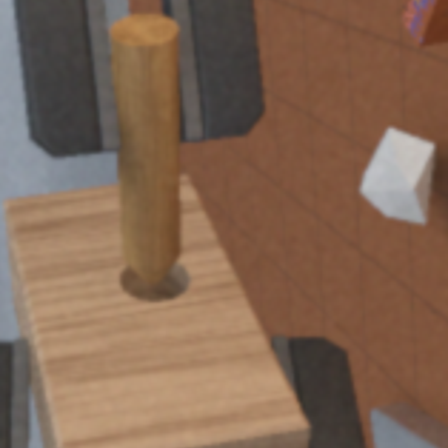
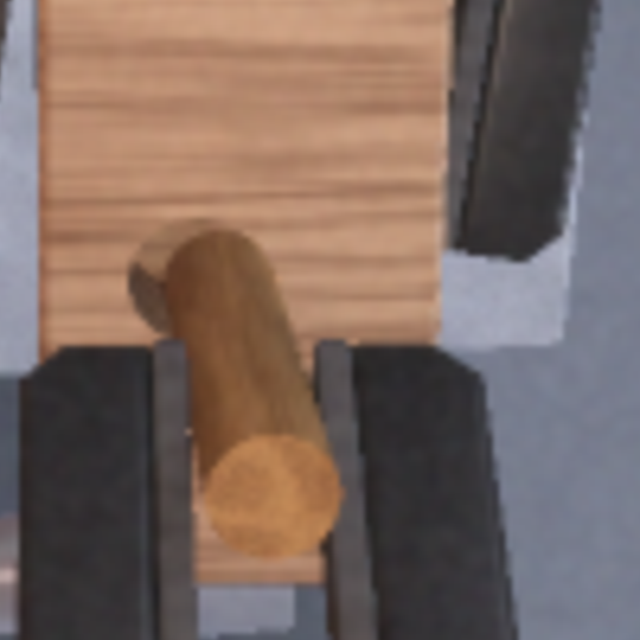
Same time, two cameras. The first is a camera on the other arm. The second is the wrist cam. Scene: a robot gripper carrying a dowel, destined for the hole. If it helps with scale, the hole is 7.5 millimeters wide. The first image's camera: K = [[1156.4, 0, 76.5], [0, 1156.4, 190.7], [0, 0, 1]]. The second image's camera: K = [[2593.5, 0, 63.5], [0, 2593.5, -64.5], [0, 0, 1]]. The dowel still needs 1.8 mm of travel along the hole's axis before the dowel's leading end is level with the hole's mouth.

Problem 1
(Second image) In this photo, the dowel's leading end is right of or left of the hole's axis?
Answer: right
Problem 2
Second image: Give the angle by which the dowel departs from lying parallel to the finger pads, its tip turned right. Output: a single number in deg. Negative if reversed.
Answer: -2
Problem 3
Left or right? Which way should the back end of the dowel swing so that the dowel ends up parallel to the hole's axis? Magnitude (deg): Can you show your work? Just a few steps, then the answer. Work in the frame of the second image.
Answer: Tip at (212, 258)
20 mm back along its center line: (252, 414)
If it were straight, that would be at (243, 426)
The difference has a component of 10.9 px right
At about 21.35 px/mm, that's 10.9 / 21.35 = 0.5 mm
Its back end leans asin(0.5 / 20) = 1° that way, so its tip points left
Answer: left, 1°
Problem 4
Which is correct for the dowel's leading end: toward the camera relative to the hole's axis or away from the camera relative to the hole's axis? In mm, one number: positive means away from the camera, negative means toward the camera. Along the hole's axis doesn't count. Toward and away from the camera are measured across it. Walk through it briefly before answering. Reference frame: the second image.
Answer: The second image: tip at (212, 258), hole at (195, 281)
The first image: tip at (152, 279), hole at (154, 279)
Let g be the gap along the axis, d the offset away from the second image's camera, and s the offset to the right in the second image
s ≈ 1.1 mm
In the second image it looks -1.1 mm out along the axis: 0.4 g + 0.92 d - 0.01 s = -1.1
In the first image it looks 0.0 mm out along the axis: 0.79 g + 0.57 d - 0.24 s = 0.0
Solving: g = 1.7 mm, d = -1.9 mm
Answer: -1.9
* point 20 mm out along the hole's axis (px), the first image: (152, 113)
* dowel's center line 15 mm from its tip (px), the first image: (148, 157)
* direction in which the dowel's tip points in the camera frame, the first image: [0.06, 0.81, 0.58]
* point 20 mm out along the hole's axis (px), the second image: (223, 449)
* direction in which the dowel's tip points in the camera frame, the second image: [-0.04, -0.24, 0.97]
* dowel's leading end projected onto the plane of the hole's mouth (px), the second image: (210, 245)
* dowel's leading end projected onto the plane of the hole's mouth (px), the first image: (152, 292)
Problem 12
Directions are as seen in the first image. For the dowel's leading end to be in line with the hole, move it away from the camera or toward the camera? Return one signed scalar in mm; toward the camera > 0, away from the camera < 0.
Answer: -2.2
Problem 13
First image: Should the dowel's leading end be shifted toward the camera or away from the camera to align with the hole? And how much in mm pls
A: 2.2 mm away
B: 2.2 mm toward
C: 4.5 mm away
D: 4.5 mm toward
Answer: A
